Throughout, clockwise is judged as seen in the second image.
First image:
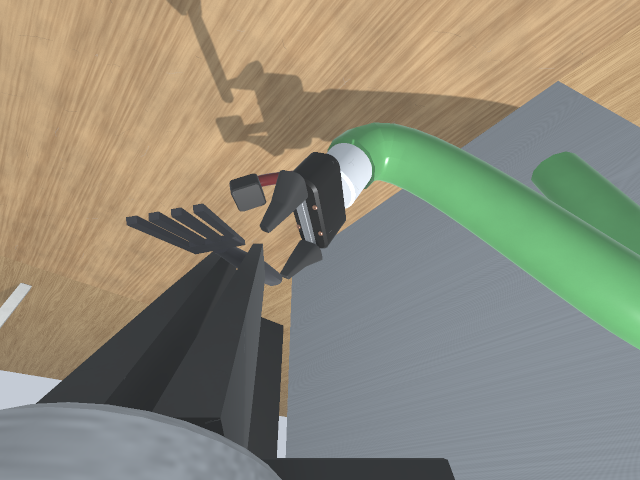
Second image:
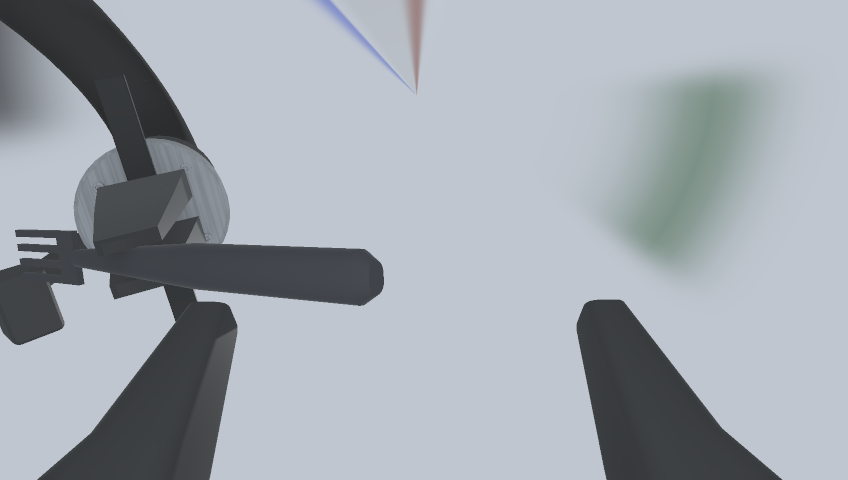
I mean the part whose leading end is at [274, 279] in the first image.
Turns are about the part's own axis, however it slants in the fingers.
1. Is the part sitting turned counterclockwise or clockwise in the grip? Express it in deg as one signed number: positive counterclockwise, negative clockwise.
-11.5
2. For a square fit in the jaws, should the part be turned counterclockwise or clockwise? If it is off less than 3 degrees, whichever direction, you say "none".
Counterclockwise
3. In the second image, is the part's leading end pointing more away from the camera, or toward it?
Toward
